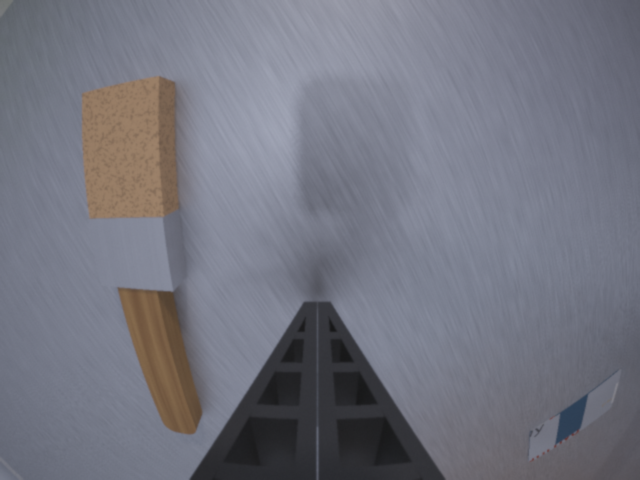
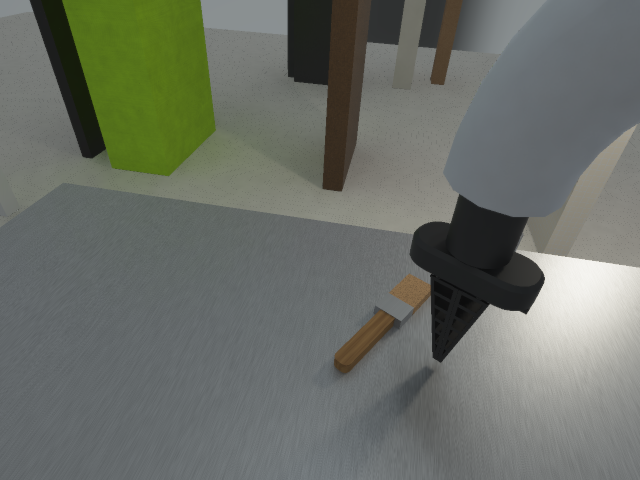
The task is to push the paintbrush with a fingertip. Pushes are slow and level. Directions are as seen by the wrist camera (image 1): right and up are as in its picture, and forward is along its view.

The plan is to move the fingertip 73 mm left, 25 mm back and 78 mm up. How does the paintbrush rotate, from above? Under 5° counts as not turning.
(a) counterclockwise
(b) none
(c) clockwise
a

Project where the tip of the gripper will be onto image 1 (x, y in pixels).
[105, 87]

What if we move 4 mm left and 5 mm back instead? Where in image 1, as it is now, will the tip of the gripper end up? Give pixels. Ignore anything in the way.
[305, 317]
